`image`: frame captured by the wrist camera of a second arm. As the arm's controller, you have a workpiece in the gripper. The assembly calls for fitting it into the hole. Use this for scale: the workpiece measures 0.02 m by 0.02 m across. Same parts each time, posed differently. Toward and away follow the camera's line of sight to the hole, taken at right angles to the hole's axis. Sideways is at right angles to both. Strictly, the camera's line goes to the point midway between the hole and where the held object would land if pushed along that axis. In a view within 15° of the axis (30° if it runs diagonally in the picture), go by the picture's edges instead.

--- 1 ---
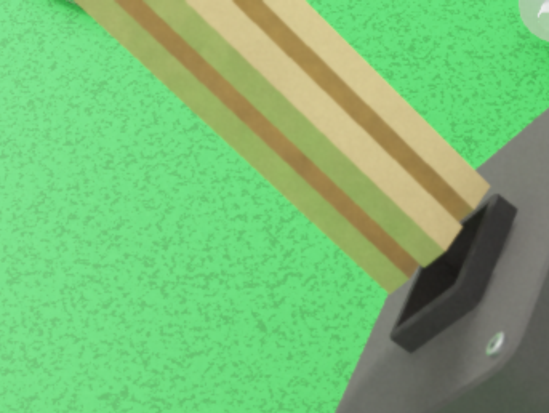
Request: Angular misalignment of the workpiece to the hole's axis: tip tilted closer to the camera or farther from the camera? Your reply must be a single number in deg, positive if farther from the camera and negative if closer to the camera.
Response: -6
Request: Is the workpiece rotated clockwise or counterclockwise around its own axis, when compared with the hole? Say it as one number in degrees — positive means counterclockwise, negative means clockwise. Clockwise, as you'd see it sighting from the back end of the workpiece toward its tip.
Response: 0
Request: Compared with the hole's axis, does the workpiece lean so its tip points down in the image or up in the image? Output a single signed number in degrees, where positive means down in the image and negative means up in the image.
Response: 7
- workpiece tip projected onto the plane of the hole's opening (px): [457, 254]
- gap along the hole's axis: 4.4 mm

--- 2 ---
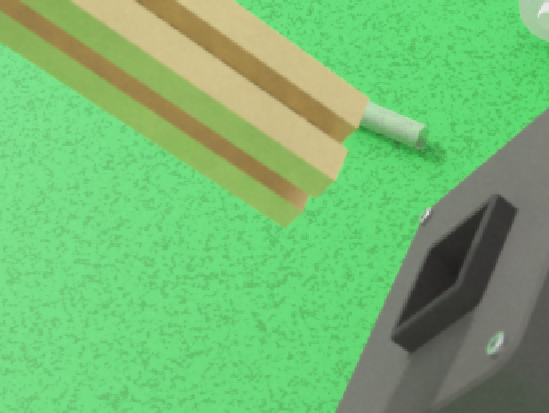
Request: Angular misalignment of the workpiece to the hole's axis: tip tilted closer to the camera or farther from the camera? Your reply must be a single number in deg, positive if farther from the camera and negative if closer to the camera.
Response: 2
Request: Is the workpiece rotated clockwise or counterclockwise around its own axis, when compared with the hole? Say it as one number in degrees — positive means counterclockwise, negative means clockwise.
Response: -2
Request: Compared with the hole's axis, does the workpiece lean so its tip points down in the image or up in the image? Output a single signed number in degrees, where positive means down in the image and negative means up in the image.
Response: -3
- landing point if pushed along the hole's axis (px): [454, 260]
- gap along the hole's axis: 30.0 mm

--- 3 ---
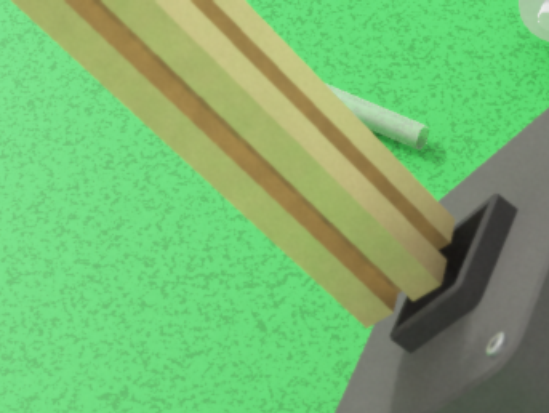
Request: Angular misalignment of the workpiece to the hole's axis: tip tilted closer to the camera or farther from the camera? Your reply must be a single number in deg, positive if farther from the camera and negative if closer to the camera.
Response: 10
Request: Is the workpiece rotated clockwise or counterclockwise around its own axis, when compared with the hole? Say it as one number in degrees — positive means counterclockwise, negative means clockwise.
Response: 13
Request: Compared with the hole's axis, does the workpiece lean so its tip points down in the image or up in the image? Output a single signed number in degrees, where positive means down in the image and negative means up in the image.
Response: 8
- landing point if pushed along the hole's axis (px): [422, 281]
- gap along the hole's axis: 2.8 mm

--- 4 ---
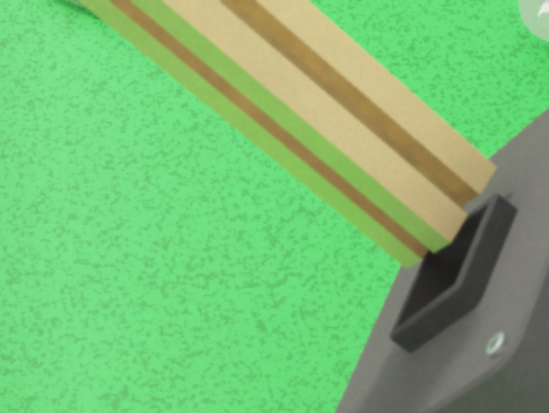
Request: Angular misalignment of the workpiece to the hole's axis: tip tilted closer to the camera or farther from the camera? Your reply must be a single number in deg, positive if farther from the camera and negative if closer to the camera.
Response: -2
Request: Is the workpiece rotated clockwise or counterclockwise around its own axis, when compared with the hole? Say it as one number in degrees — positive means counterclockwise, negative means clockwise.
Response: -12
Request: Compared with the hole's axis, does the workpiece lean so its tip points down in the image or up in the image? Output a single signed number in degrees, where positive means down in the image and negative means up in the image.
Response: 3
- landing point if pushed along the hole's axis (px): [454, 221]
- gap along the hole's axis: 0.8 mm

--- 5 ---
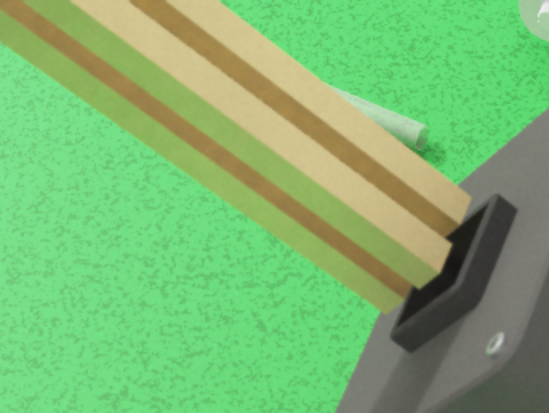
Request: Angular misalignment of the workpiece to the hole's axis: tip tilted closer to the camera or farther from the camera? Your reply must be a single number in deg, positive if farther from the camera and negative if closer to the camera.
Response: 0
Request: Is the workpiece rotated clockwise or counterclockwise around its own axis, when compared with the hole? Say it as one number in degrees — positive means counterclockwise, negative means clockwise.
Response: 0
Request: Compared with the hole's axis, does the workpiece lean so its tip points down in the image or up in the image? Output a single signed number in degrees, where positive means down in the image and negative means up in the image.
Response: 0
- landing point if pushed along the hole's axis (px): [442, 266]
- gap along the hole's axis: 3.4 mm
